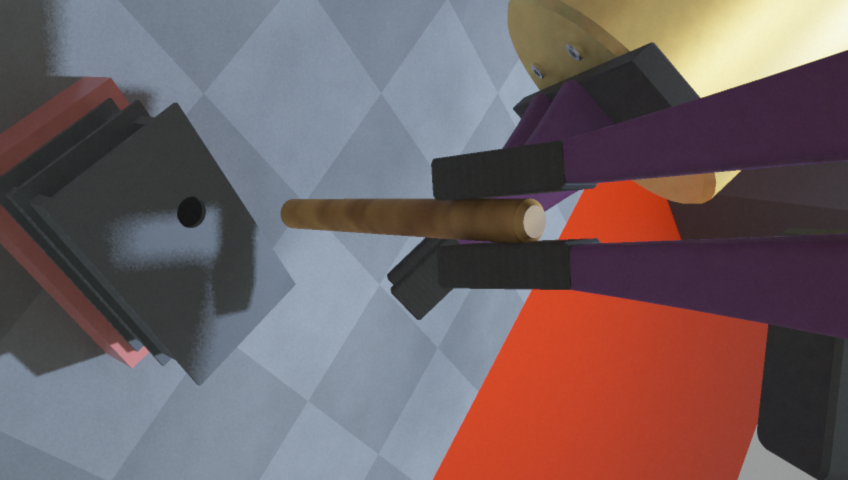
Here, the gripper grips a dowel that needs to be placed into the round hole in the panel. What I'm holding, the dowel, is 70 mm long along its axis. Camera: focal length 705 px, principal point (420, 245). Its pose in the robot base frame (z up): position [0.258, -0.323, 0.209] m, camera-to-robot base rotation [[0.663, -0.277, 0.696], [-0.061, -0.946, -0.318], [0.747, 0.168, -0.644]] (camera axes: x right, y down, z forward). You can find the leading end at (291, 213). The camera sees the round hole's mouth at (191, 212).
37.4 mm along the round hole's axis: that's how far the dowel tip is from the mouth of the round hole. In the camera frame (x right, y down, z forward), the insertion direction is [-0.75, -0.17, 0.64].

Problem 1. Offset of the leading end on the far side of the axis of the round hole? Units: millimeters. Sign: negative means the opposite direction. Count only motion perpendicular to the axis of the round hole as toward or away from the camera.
0
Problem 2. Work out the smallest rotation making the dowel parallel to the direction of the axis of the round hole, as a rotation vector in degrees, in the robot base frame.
[9, 8, 0]
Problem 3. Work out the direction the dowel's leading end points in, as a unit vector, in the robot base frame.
[0.15, -0.16, -0.98]
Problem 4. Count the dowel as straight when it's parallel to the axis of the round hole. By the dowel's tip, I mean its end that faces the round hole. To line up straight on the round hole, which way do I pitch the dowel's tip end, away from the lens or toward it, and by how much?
Toward the lens, 12°
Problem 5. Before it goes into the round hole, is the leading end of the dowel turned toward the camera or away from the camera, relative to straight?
away
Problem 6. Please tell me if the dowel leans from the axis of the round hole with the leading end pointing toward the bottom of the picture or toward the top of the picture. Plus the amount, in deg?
Down, 5°
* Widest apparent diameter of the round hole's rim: 32 px
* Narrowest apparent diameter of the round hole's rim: 28 px
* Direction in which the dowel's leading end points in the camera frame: [-0.62, -0.05, 0.78]
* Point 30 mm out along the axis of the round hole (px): (264, 231)
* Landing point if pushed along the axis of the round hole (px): (197, 192)
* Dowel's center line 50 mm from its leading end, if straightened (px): (477, 254)
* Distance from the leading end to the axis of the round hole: 5 mm
